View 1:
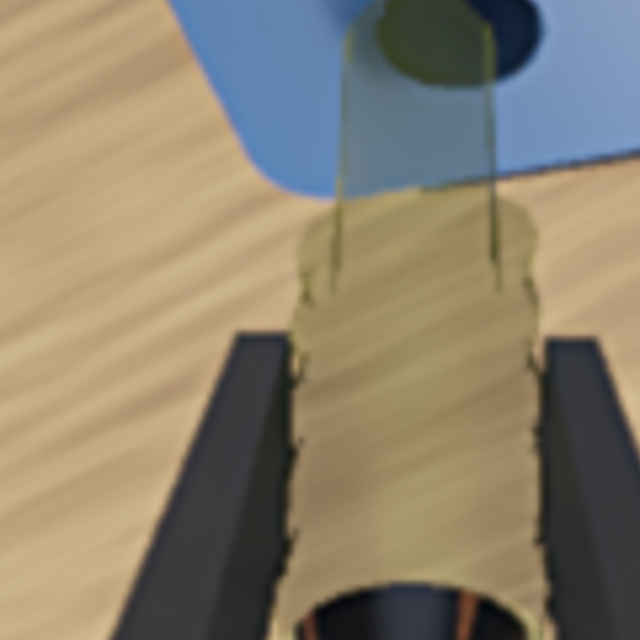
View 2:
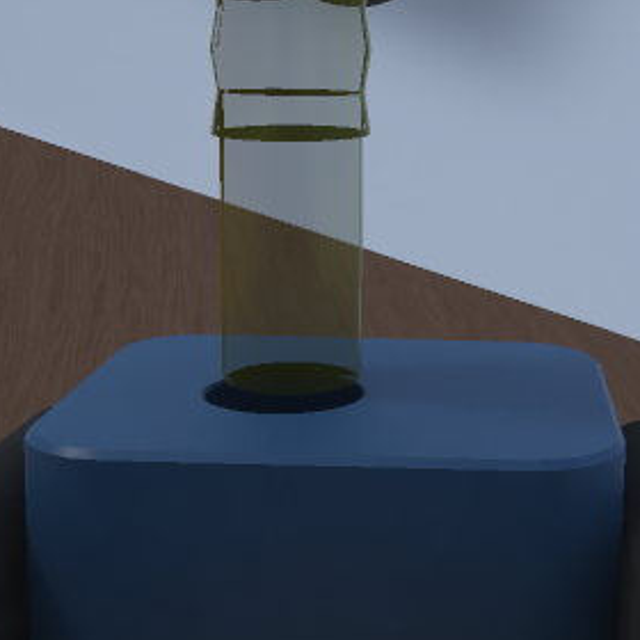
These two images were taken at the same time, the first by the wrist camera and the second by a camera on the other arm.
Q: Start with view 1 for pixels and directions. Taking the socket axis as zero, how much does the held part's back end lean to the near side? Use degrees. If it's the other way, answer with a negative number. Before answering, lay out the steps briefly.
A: If it were straight, the held part would be seen about 45° from end-on
It's seen about 45° from end-on
Its back end leans 45 - 45 = 0°
Final answer: 0
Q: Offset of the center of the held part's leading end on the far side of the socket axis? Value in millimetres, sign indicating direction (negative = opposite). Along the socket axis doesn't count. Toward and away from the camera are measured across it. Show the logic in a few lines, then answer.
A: View 1: tip at (418, 41), socket at (460, 32)
View 2: tip at (291, 377), socket at (283, 391)
Let g be the gap along the axis, d the offset away from view 1's camera, and s the offset to the right in view 1
s ≈ -3.0 mm
In view 1 it looks 0.7 mm out along the axis: 0.7 g + 0.71 d + 0.01 s = 0.7
In view 2 it looks 0.6 mm across the axis (right is positive): -0.91 d - 0.41 s = 0.6
Solving: g = 0.3 mm, d = 0.7 mm
Final answer: 0.7
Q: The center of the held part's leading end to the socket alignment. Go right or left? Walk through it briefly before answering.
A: Tip at (418, 41), socket at (460, 32)
Gap along the axis ≈ 0.3 mm
Pushed straight in, it lands at (418, 38)
Its miss has a component of 42.3 px left
Scale that way ≈ 14.03 px/mm
Offset = 42.3 / 14.03 = 3.0 mm
Final answer: Right
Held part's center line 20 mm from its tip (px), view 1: (416, 261)
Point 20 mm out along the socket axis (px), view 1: (461, 251)
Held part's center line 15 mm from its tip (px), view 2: (291, 182)
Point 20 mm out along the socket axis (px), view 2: (284, 122)
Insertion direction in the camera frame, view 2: [-0.02, 0.99, 0.15]
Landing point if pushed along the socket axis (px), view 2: (291, 381)
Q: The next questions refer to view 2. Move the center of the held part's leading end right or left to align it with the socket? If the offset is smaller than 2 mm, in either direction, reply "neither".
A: neither
